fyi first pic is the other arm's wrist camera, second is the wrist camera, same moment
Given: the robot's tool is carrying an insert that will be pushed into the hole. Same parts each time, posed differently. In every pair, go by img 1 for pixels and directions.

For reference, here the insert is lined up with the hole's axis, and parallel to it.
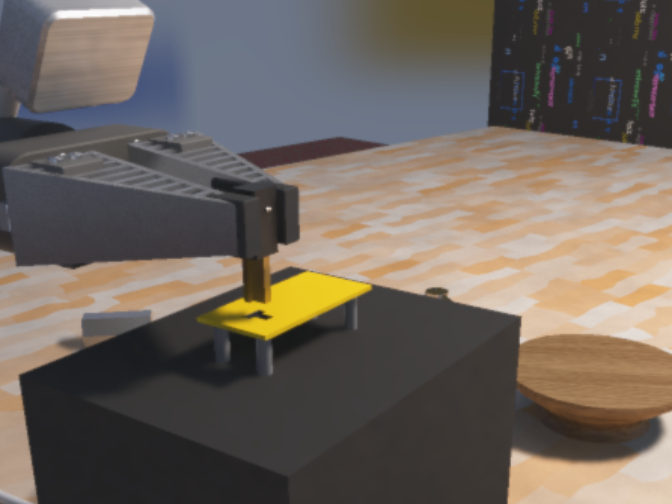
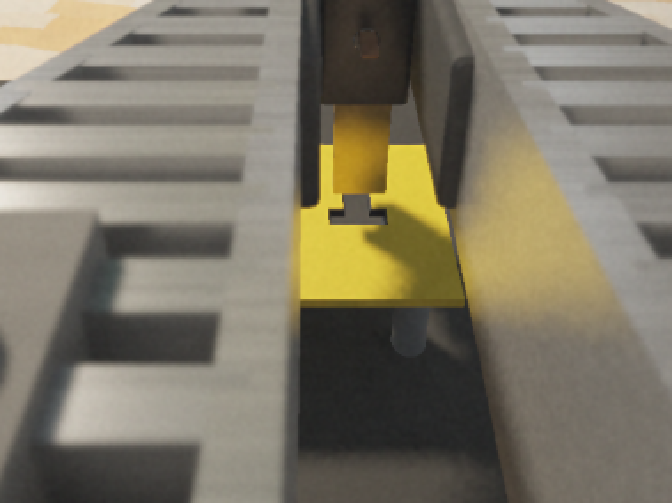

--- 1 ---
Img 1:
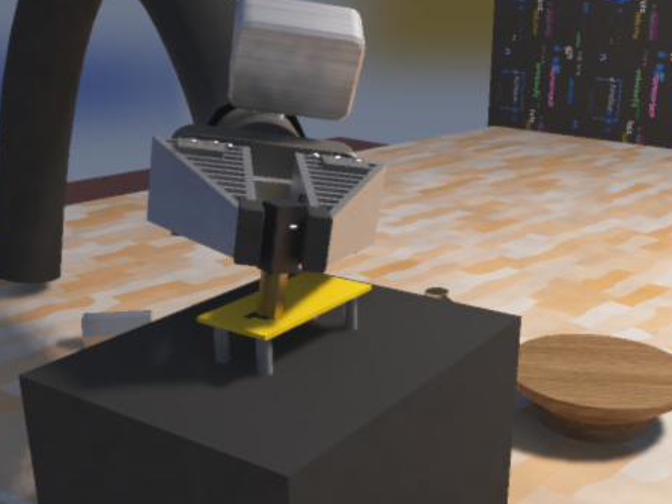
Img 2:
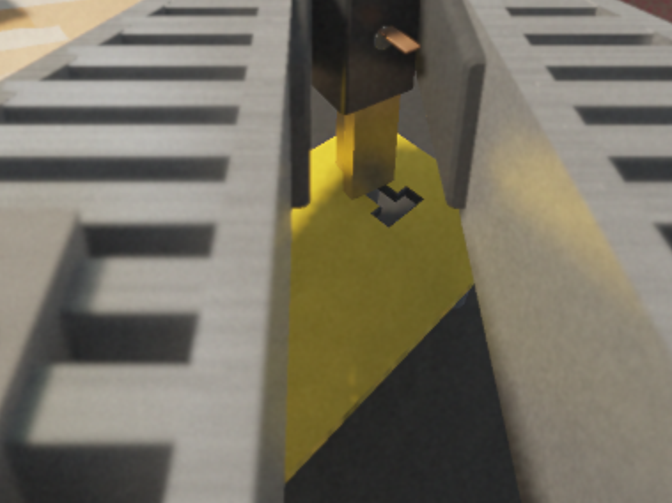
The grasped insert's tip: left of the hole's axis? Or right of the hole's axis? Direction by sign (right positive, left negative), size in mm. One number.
3.8
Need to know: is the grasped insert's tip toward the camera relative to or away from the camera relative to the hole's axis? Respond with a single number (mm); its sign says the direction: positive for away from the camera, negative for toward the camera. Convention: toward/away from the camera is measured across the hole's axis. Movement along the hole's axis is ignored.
-2.5
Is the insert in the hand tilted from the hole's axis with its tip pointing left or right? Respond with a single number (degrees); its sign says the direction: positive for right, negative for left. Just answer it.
-8
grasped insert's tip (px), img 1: (271, 316)
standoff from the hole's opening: 0.6 mm

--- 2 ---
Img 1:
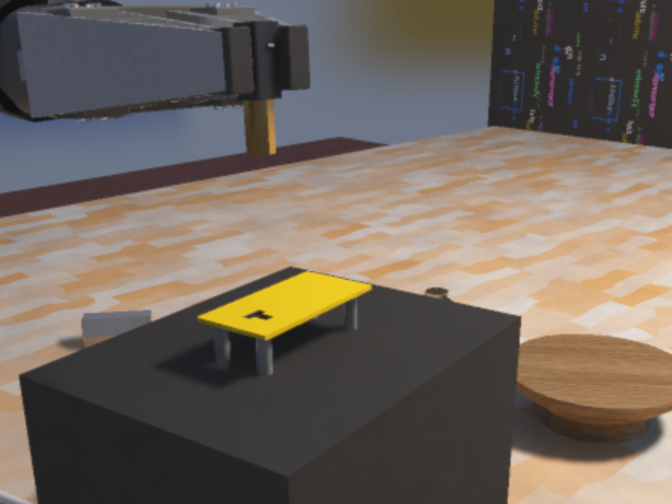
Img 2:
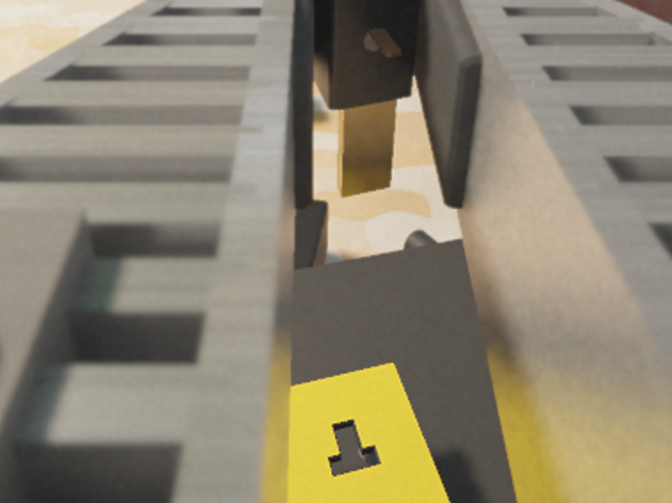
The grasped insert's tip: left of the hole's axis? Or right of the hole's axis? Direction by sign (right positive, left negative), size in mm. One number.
3.0
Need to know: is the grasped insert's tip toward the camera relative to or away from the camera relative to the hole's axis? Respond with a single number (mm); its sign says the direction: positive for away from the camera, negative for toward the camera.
-3.3
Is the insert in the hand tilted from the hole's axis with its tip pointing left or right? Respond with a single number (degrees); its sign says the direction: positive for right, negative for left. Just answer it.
1
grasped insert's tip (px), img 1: (263, 153)
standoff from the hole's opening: 54.6 mm

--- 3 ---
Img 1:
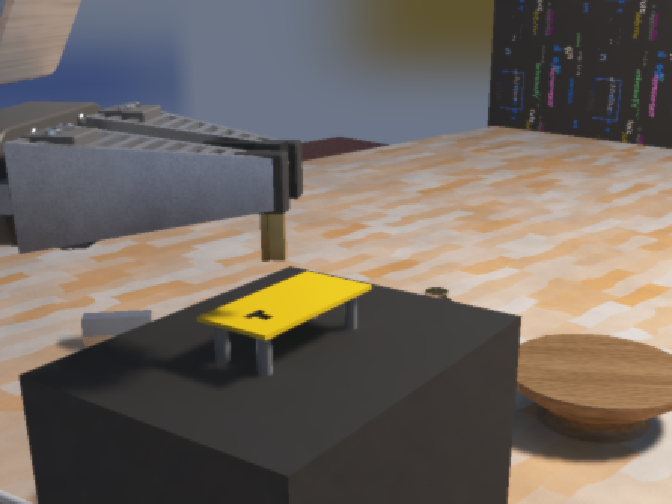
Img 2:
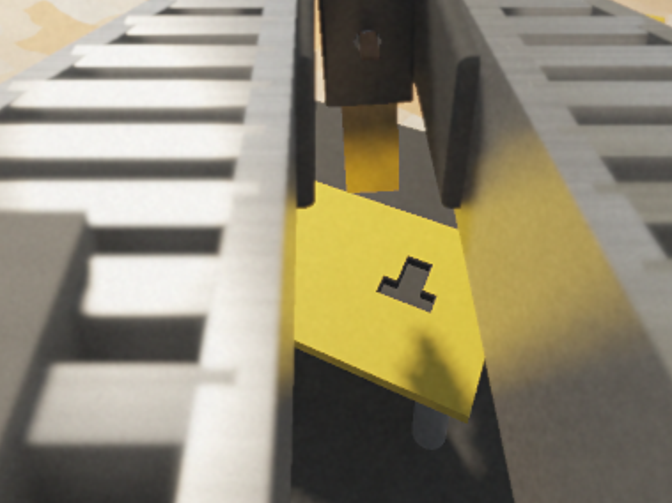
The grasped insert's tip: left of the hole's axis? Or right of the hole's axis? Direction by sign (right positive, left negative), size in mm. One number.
5.6
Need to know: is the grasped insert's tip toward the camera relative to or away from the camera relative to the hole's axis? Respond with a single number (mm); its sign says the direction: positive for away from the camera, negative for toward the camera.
5.4
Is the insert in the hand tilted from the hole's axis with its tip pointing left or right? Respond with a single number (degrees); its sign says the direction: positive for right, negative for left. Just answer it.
0
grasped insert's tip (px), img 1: (275, 259)
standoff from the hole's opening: 17.7 mm

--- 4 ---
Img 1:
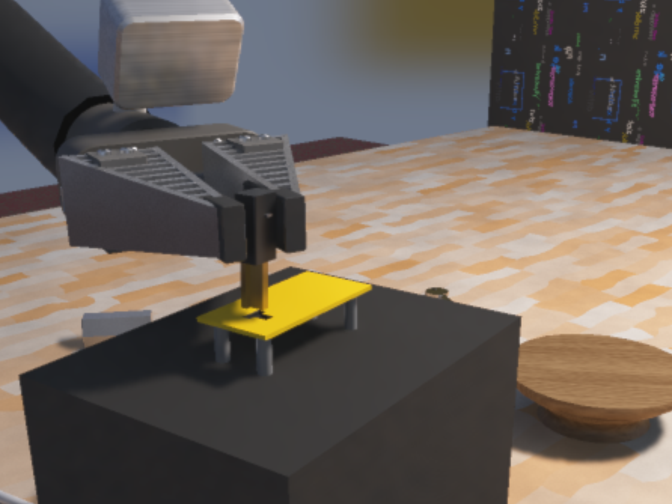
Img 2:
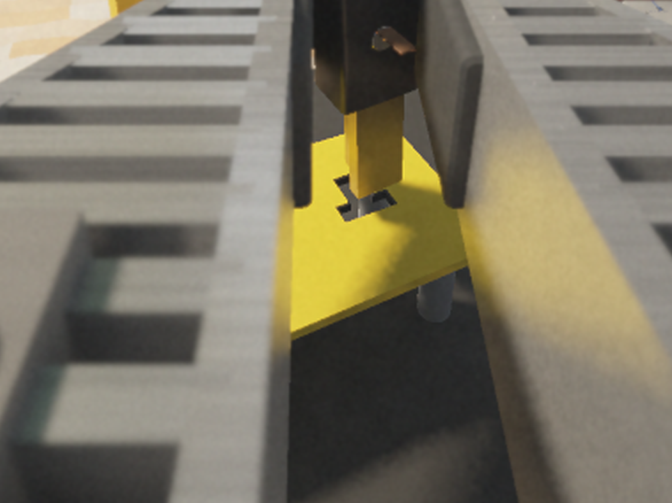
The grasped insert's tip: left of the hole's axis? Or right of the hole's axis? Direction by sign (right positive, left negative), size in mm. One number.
-1.0
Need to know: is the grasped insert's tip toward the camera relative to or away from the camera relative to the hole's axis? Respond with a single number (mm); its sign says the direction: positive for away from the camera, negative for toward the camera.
-0.8
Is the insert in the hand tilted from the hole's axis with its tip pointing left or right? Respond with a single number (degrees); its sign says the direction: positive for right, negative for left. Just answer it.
-2
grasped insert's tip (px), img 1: (256, 307)
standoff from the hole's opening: 3.4 mm

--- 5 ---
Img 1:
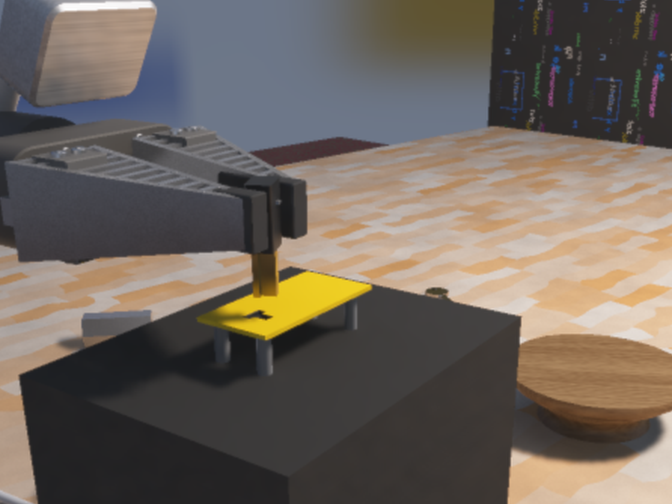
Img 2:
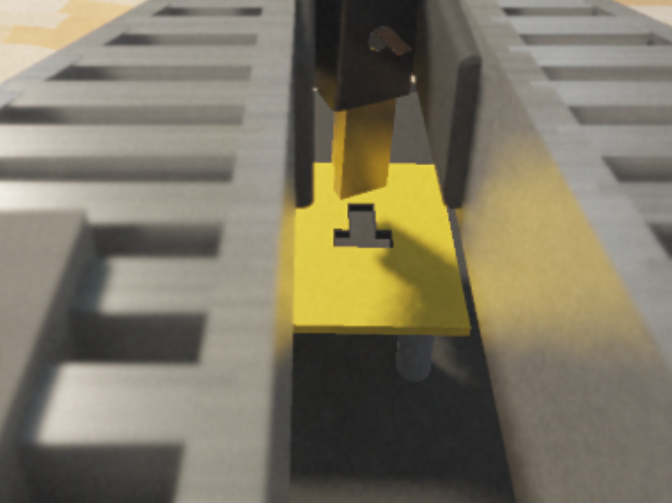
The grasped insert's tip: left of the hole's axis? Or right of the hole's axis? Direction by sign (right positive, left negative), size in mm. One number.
2.5
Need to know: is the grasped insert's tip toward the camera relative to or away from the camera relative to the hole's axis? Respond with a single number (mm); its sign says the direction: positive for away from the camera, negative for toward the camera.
0.1
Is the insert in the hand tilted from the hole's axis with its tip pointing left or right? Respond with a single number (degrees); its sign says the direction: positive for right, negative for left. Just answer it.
0
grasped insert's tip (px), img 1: (267, 294)
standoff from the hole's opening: 7.4 mm
